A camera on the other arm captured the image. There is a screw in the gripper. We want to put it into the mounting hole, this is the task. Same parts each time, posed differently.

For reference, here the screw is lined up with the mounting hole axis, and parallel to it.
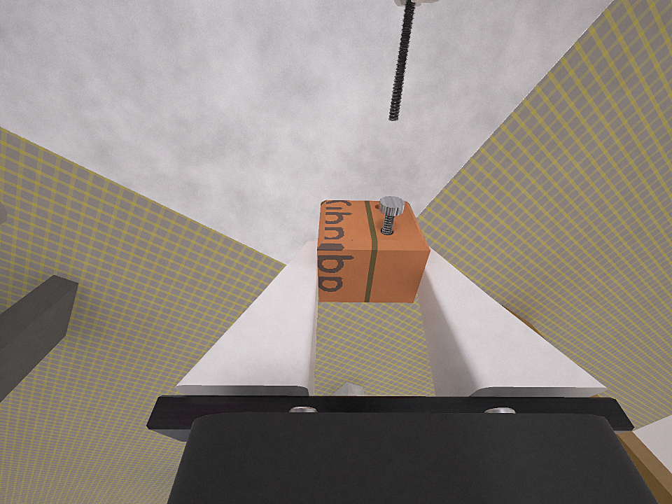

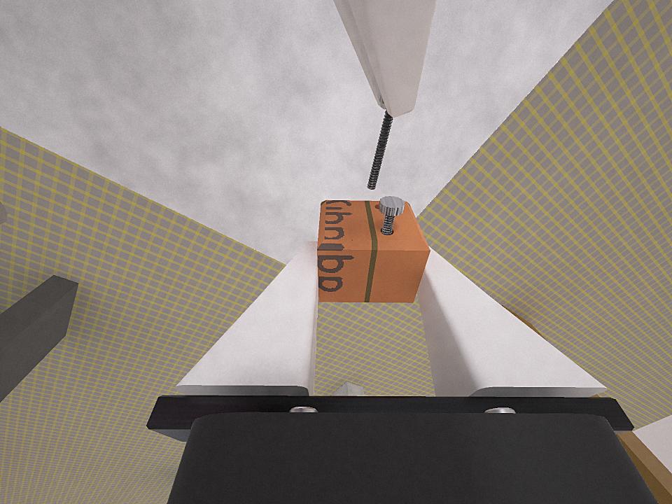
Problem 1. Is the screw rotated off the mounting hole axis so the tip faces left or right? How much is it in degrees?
7° left

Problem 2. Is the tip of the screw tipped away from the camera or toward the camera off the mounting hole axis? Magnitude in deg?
3° toward

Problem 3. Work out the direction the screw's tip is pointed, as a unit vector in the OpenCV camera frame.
[-0.15, 0.77, 0.62]

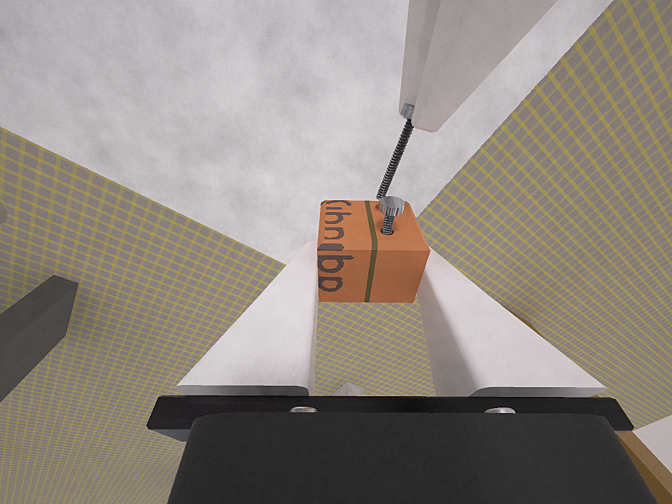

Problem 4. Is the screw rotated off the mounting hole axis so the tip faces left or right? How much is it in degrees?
13° left

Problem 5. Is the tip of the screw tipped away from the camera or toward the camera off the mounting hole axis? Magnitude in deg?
4° toward

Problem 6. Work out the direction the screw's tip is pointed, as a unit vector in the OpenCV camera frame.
[-0.26, 0.75, 0.61]

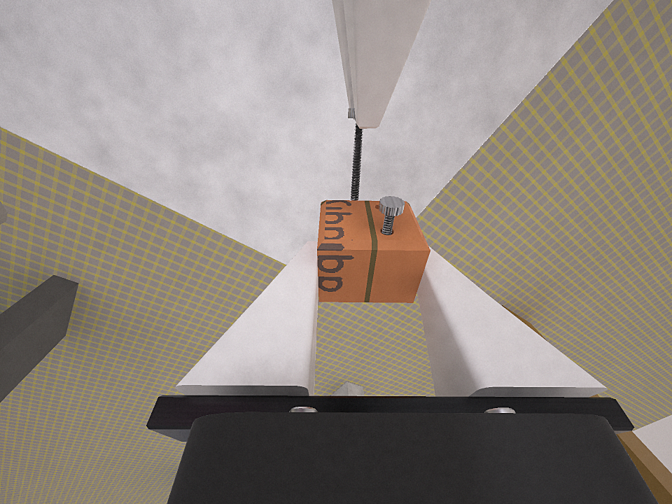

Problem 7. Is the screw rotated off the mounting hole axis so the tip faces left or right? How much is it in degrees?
1° right

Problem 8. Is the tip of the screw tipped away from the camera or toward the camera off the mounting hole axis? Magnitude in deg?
12° toward

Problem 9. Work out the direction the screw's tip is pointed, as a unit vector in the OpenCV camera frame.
[-0.03, 0.88, 0.48]

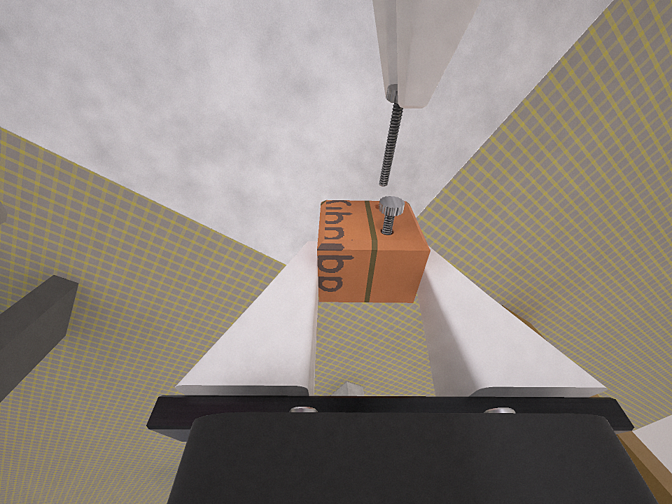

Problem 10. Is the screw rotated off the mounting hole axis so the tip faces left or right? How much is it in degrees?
2° left

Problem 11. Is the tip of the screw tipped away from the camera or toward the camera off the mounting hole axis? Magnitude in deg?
6° away

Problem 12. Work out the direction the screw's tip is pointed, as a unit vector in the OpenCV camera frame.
[-0.04, 0.68, 0.73]

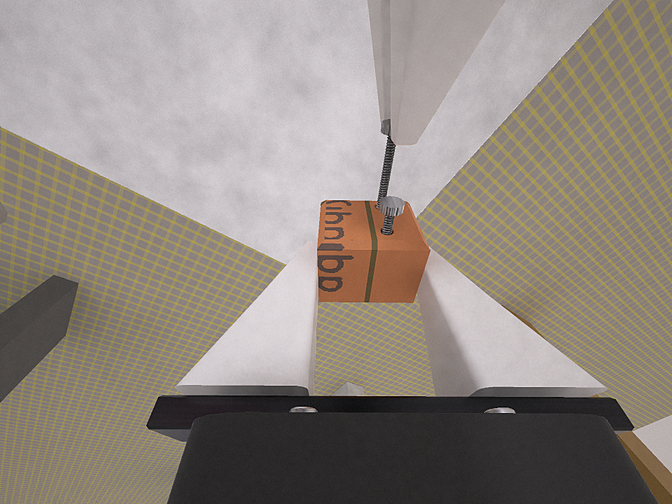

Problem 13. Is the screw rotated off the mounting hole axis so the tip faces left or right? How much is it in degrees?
1° left

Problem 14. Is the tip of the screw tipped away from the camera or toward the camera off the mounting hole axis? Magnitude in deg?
2° away

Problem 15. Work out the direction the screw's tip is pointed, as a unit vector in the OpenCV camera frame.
[-0.03, 0.74, 0.67]

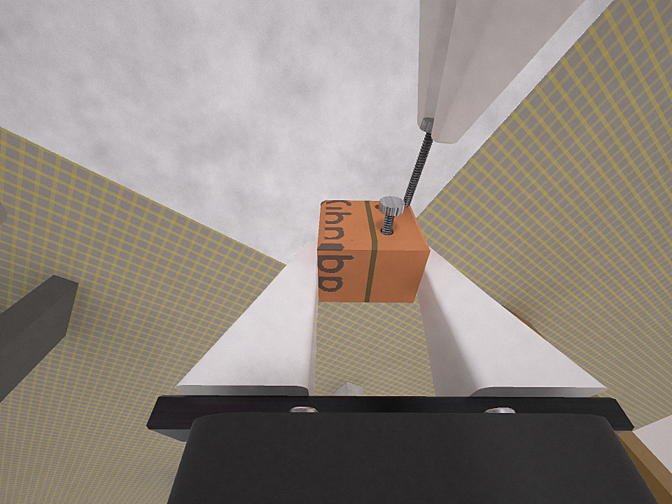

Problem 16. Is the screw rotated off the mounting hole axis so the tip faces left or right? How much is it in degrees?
6° left

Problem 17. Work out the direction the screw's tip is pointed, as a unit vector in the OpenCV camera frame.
[-0.13, 0.74, 0.66]

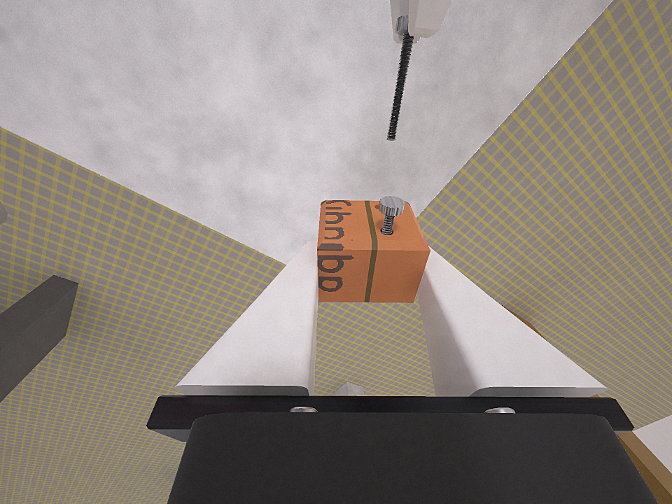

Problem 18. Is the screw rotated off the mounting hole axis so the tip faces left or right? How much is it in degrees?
1° left

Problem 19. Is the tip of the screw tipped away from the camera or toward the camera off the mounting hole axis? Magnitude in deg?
9° toward

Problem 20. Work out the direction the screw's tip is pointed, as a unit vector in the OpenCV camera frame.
[-0.08, 0.85, 0.52]
